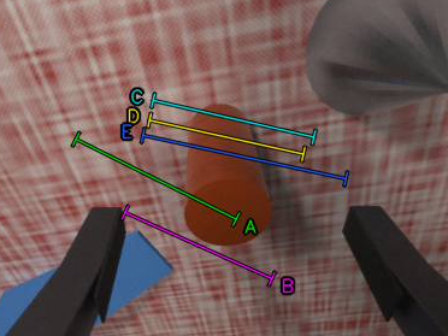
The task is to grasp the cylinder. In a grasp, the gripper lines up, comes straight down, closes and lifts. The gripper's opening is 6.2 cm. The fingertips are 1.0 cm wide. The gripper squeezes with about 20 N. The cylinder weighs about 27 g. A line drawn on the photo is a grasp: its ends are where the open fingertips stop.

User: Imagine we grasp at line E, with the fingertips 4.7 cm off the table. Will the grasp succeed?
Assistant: No
